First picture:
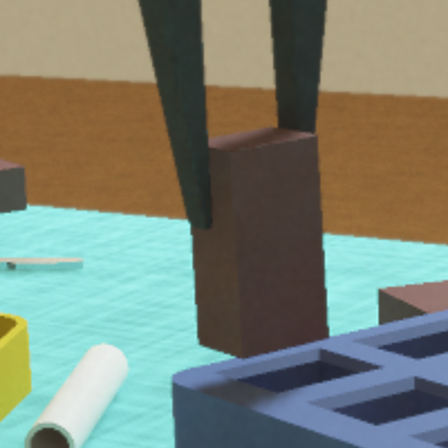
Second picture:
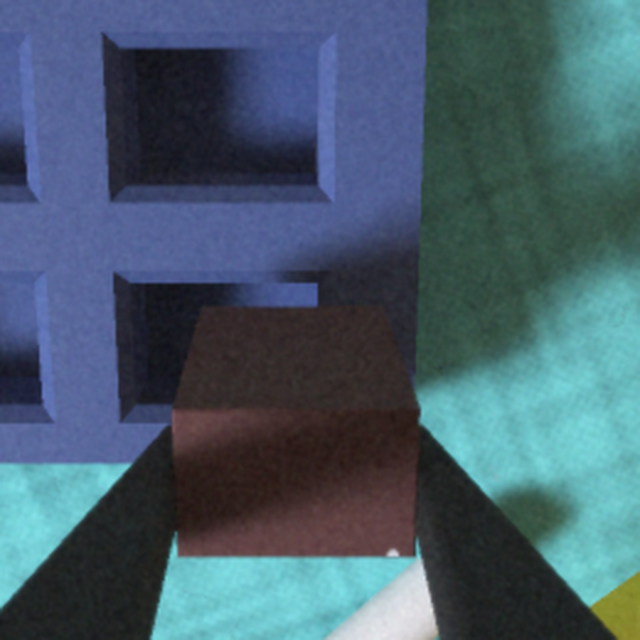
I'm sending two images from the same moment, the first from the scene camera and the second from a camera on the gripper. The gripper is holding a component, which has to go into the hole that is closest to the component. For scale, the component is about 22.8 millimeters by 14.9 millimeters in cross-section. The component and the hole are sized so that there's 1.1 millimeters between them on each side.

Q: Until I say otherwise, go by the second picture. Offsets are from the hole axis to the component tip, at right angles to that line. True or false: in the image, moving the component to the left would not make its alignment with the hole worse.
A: True
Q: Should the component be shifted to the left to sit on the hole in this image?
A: Yes
